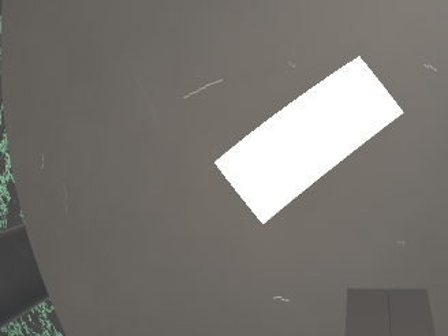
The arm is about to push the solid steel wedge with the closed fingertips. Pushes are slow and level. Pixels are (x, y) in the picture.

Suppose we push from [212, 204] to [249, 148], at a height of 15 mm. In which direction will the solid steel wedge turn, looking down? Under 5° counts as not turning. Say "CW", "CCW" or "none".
CW
